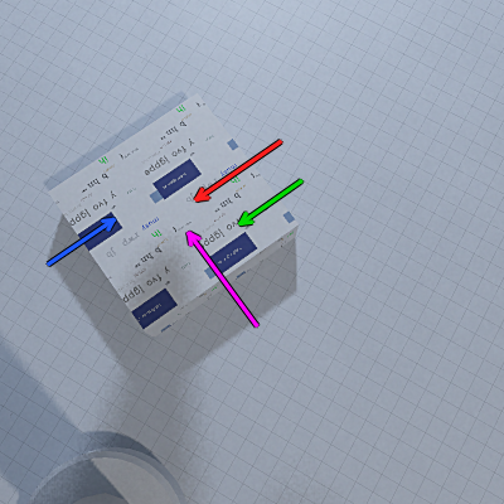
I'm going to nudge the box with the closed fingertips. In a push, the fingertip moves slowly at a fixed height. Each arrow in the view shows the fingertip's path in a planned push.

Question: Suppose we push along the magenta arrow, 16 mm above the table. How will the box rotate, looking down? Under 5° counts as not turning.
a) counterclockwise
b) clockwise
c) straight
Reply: c
